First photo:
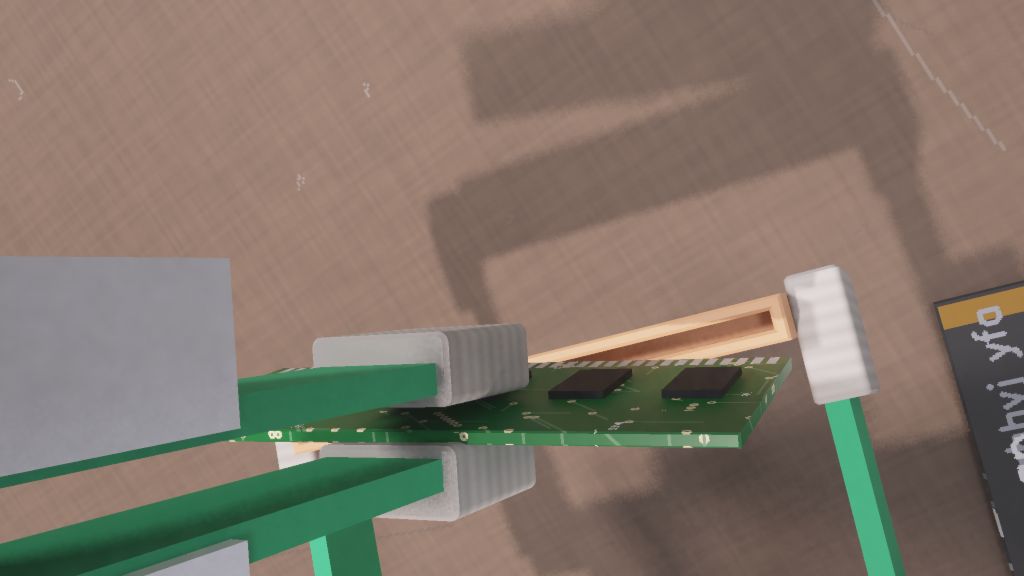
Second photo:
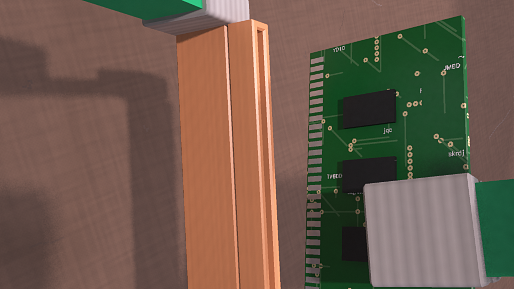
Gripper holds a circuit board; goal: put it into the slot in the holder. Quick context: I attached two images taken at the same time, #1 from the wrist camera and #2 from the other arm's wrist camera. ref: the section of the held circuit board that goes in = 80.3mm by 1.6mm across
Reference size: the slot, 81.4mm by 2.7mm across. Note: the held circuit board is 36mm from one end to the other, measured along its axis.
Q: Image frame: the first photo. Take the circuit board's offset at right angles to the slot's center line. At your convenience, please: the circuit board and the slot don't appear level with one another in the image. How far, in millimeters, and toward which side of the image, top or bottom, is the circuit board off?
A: Toward the top, 2.2 mm
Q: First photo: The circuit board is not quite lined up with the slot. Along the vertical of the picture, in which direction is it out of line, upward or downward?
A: Upward
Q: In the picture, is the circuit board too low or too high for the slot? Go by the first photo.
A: It's too high in the picture.
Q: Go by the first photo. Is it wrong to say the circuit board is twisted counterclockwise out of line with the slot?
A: Yes
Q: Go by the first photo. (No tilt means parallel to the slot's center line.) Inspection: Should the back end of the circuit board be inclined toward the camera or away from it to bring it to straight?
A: The back end should be inclined 3° toward the camera.
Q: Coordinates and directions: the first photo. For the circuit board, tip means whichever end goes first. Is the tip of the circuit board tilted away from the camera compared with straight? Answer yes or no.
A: no
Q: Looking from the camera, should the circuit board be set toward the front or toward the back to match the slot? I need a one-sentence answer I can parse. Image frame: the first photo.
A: It should be set toward the back.
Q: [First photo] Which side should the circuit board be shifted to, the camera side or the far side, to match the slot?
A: The far side, 3.9 mm.
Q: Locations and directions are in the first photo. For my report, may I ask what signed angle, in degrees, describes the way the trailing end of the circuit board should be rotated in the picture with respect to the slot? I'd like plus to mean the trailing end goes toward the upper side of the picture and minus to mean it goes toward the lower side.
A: +7°
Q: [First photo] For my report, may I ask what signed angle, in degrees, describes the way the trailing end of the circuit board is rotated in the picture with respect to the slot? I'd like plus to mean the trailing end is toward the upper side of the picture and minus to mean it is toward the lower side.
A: -7°
